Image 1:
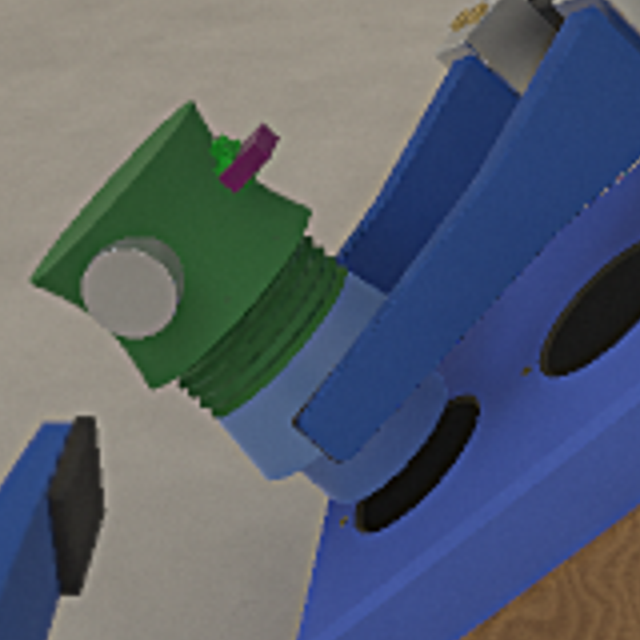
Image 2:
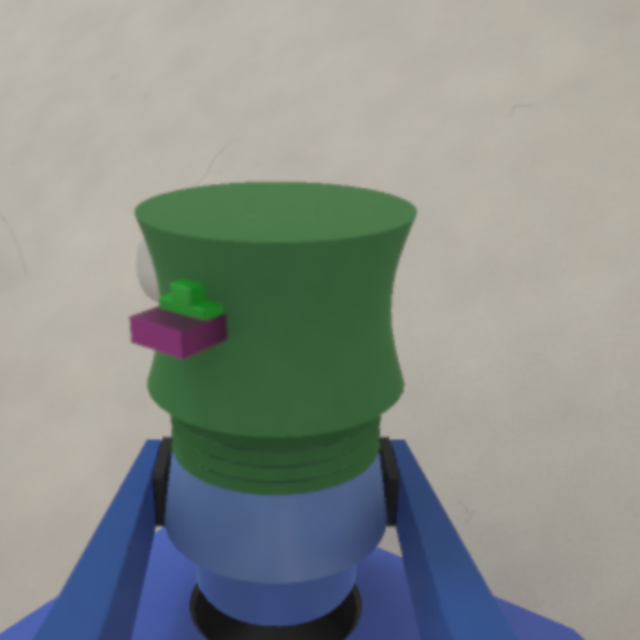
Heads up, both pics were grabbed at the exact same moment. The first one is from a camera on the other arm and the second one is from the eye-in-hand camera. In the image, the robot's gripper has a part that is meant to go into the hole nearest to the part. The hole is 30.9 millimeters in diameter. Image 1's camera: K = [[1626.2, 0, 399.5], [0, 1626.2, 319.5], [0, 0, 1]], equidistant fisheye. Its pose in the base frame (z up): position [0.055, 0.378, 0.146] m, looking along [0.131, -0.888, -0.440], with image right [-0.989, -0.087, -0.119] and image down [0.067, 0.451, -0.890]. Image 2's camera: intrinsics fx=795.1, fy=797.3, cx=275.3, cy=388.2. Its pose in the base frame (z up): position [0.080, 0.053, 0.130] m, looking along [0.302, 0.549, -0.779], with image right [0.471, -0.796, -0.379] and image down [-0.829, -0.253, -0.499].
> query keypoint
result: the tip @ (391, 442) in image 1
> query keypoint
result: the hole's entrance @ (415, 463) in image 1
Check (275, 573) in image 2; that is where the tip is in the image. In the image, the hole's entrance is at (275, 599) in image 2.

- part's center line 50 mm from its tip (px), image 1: (187, 260)
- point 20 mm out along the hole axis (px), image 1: (336, 393)
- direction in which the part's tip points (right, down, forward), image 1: [0.71, 0.65, 0.26]
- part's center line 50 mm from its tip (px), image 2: (275, 321)
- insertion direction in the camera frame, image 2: [0.00, 0.91, 0.42]
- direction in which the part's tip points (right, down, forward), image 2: [0.00, 0.91, 0.42]
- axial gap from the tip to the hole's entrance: 6.1 mm
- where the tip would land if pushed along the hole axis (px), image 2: (275, 599)
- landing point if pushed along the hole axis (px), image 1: (415, 463)
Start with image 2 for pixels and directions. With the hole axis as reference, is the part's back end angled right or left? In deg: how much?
0.0°
